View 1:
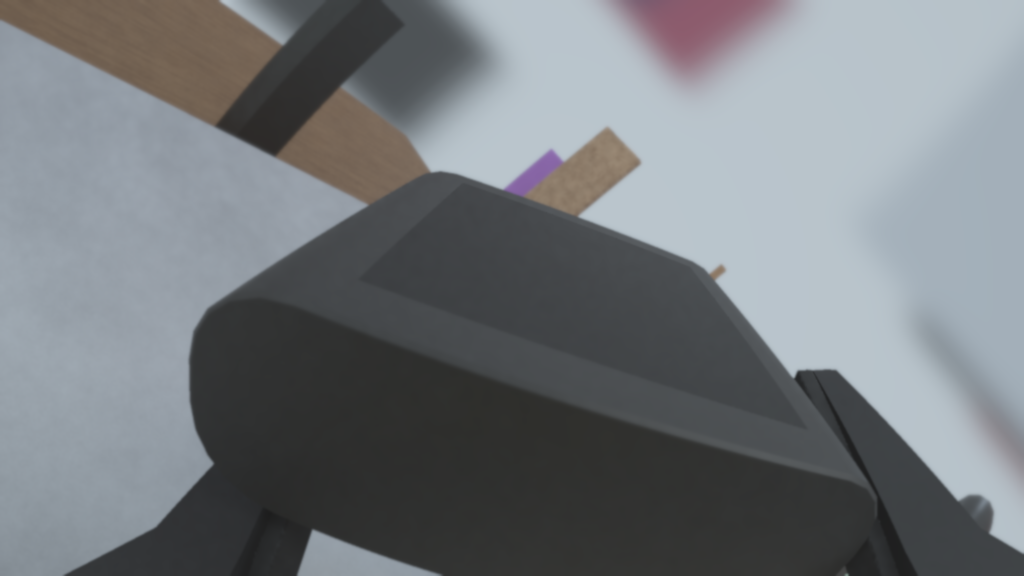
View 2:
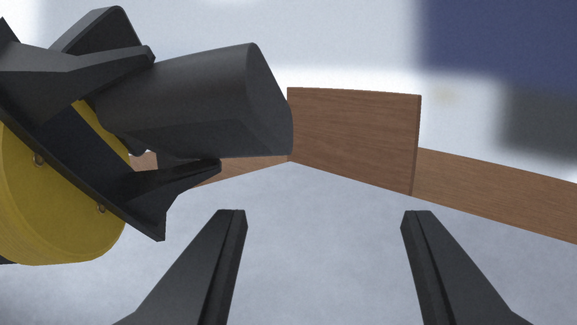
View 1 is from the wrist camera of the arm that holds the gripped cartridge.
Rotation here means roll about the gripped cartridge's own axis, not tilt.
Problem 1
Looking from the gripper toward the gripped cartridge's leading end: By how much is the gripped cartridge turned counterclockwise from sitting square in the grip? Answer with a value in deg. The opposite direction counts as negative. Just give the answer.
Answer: -20
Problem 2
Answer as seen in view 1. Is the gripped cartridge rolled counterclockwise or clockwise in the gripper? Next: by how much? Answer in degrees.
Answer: clockwise, 20°
